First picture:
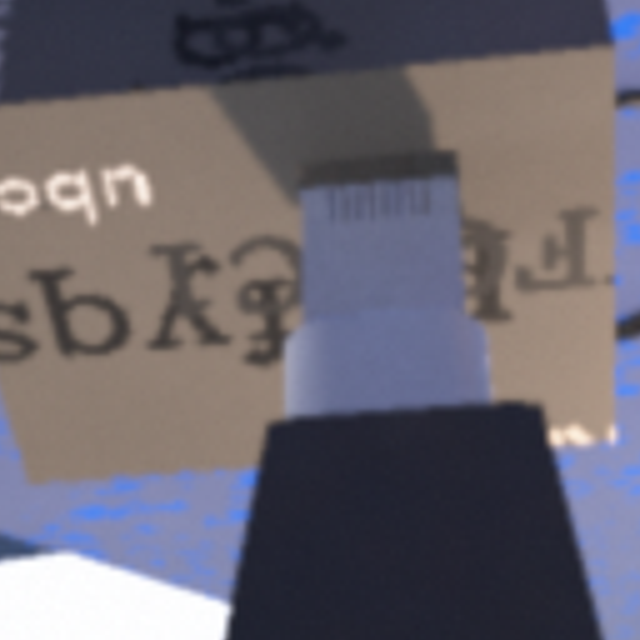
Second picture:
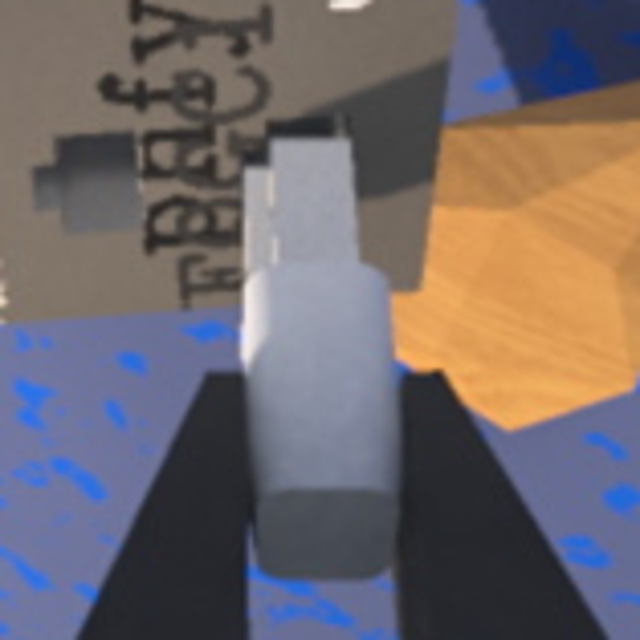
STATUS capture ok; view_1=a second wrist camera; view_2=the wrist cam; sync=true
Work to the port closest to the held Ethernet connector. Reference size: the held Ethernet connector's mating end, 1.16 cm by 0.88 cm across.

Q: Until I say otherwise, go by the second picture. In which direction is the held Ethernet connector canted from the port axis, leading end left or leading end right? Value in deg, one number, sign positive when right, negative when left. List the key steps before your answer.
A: Leading end at (308, 185)
30 mm back along its center line: (322, 466)
If it were straight, that would be at (358, 466)
The difference has a component of 35.5 px left
At about 13.3 px/mm, that's 35.5 / 13.3 = 2.7 mm
Its tail end leans asin(2.7 / 30) = 5° that way, so its leading end points right
Answer: 5
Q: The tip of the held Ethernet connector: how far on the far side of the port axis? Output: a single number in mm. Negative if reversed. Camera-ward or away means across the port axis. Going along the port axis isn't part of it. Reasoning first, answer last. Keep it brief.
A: The second picture: leading end at (308, 185), port at (305, 168)
The first picture: leading end at (381, 211), port at (379, 193)
Let g be the gap along the axis, d the offset away from the second picture's camera, and s the offset to the right in the second picture
s ≈ -0.1 mm
In the second picture it looks 1.5 mm out along the axis: 0.71 g + 0.7 d = 1.5
In the first picture it looks 0.1 mm across the axis (right is positive): 0.98 d - 0.2 s = 0.1
Solving: g = 2.0 mm, d = 0.1 mm
Answer: 0.1
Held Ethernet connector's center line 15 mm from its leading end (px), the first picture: (387, 361)
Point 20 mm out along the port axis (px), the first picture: (388, 377)
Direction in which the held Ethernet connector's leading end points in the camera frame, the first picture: [0.02, -0.77, 0.64]
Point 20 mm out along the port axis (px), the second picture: (337, 343)
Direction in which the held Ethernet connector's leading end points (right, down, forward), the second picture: [0.02, -0.77, 0.64]
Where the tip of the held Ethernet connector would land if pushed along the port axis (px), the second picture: (305, 169)
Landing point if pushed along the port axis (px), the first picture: (380, 194)
